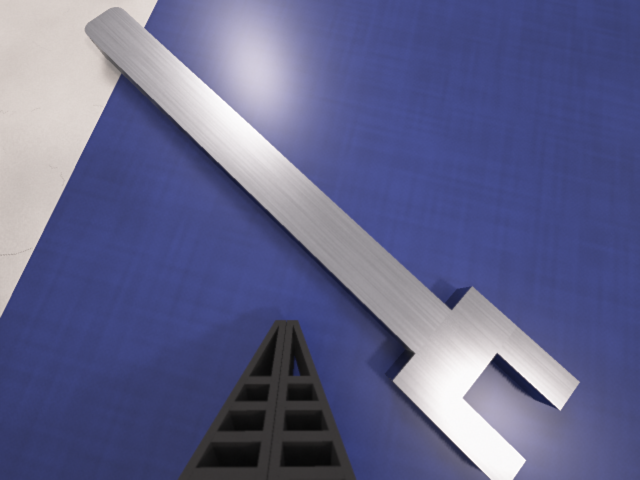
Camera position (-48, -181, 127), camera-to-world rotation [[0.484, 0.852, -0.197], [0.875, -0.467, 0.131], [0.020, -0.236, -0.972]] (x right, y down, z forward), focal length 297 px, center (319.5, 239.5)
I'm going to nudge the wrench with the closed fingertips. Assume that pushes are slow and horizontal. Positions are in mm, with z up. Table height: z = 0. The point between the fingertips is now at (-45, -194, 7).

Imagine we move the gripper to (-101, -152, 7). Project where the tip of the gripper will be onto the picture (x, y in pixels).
(314, 169)

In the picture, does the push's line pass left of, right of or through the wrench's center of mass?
Through it

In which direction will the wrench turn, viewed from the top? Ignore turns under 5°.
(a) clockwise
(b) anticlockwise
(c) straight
c
